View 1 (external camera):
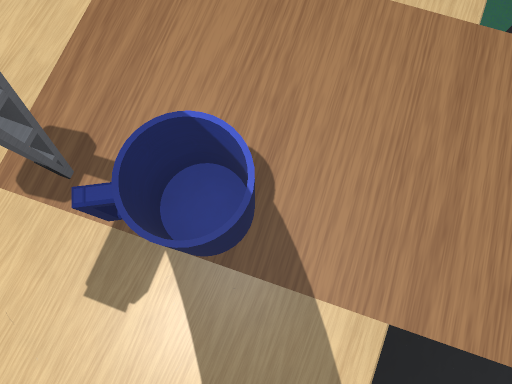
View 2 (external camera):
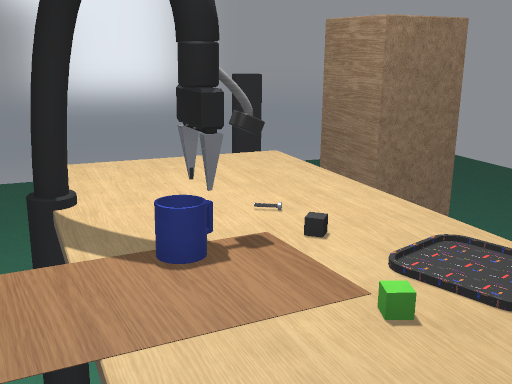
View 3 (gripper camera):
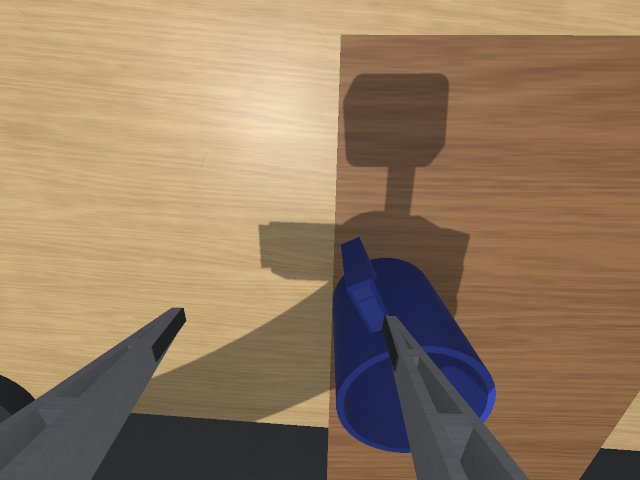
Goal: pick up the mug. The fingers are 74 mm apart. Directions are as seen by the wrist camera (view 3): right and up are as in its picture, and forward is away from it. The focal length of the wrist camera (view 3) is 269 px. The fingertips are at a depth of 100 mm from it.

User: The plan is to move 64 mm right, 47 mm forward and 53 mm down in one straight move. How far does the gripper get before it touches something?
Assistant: About 24 mm

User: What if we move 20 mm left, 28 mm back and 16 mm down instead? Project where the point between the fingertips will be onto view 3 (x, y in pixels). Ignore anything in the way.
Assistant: [194, 407]
